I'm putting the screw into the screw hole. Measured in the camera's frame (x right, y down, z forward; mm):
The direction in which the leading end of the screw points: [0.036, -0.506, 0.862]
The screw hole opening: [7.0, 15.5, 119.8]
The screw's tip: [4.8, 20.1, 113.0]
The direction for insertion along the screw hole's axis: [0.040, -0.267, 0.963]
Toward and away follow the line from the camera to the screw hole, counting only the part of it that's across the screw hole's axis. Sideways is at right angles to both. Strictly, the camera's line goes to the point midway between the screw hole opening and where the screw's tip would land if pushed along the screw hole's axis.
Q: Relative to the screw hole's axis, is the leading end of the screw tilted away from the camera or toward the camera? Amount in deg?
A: toward, 15°
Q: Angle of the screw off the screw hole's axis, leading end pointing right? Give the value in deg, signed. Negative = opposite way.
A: 0
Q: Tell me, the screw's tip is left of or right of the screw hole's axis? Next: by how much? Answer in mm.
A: left, 2 mm
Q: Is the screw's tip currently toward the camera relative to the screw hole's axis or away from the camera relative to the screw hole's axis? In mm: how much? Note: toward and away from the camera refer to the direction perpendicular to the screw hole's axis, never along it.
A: away, 3 mm
